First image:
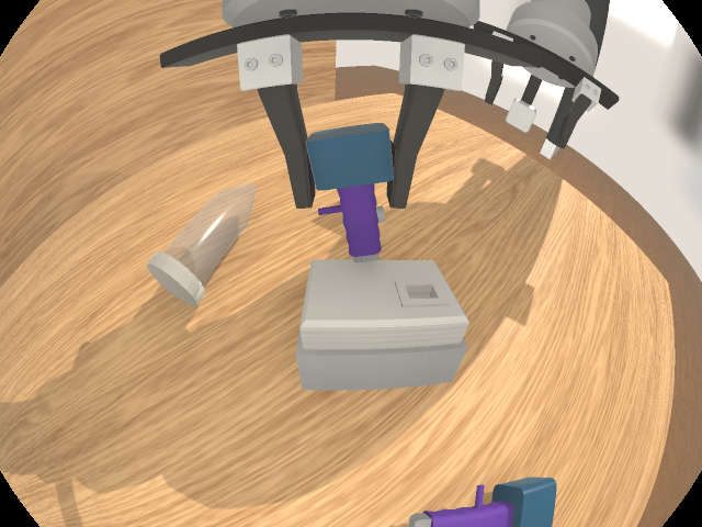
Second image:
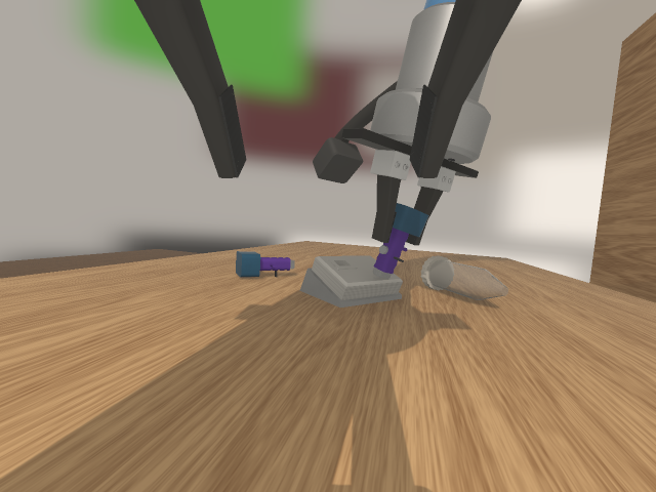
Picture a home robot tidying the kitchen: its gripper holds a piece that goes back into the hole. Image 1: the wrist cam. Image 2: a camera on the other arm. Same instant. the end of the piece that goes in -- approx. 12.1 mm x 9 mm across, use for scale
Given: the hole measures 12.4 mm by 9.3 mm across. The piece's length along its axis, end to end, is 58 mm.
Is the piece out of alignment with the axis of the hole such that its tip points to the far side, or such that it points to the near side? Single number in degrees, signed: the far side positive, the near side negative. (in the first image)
10

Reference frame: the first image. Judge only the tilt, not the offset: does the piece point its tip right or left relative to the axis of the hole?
right

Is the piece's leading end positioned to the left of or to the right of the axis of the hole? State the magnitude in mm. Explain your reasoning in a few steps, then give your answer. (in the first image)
Tip at [366, 256], hole at [421, 291]
Gap along the axis ≈ 1.5 mm
Pushed straight in, it lands at [365, 259]
Its miss has a component of 59.4 px left
Scale that way ≈ 2.27 px/mm
Offset = 59.4 / 2.27 = 26.2 mm
Answer: left, 26.2 mm

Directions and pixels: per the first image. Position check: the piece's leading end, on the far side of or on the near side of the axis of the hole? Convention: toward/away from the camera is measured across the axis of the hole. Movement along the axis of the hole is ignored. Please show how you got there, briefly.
The first image: tip at [366, 256], hole at [421, 291]
The second image: tip at [380, 276], hole at [342, 263]
Let g be the gap along the axis, d the offset away from the first image's camera, and s the offset to the right in the first image
s ≈ -26.2 mm
In the first image it looks 10.0 mm out along the axis: 0.82 g + 0.57 d + 0.09 s = 10.0
In the second image it looks -0.3 mm out along the axis: 0.92 g - 0.34 d - 0.19 s = -0.3
Solving: g = 1.5 mm, d = 19.5 mm
Answer: far side
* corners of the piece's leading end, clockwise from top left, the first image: [355, 253], [376, 250], [377, 260], [355, 262]
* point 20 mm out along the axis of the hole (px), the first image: [430, 247]
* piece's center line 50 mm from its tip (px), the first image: [350, 151]
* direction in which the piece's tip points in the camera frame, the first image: [0.15, 0.77, 0.62]
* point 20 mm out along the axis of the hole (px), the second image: [349, 241]
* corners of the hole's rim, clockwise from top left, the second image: [333, 260], [344, 260], [351, 265], [339, 266]
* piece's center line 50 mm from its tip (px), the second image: [404, 218]
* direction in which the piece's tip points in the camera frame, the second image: [-0.35, 0.93, 0.15]
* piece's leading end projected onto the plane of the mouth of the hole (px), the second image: [379, 278]

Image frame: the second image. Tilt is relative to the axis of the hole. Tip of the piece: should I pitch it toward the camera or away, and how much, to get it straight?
Away, 13°

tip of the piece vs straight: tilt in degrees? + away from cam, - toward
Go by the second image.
-13°
